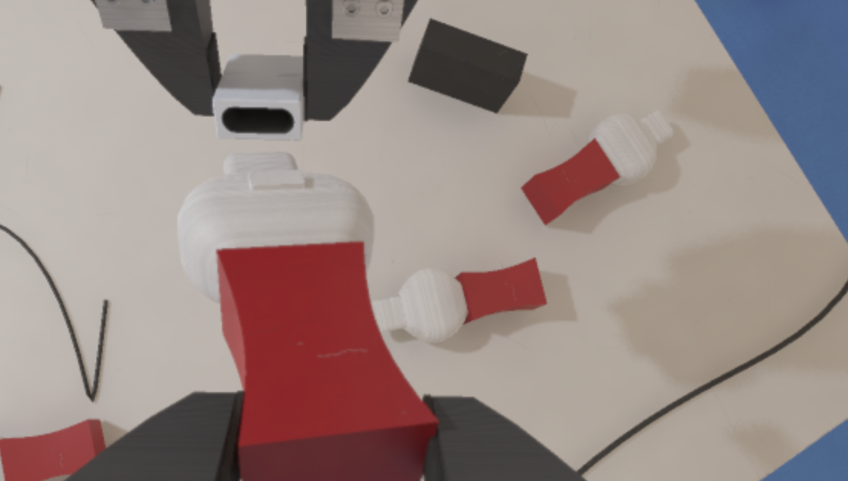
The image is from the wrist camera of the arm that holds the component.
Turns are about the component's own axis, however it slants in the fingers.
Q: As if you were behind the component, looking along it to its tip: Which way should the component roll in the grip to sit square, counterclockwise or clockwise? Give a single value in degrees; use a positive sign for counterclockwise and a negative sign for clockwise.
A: 3
